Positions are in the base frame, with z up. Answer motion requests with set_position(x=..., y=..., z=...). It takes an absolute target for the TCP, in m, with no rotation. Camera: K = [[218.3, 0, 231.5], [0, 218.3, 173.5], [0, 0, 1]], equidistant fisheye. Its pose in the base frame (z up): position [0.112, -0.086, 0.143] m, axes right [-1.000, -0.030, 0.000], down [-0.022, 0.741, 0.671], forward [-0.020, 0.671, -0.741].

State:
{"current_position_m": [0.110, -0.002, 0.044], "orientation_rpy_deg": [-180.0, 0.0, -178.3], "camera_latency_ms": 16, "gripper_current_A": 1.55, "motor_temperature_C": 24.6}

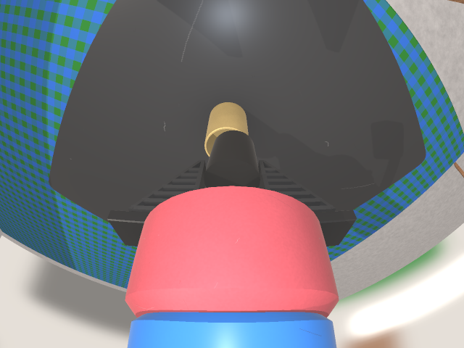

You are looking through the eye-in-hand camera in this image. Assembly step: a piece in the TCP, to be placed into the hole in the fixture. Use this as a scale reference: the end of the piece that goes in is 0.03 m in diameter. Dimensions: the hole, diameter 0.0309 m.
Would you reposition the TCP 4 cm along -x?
set_position(x=0.070, y=-0.002, z=0.044)

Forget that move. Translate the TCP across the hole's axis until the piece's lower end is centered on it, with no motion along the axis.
set_position(x=0.115, y=0.006, z=0.044)
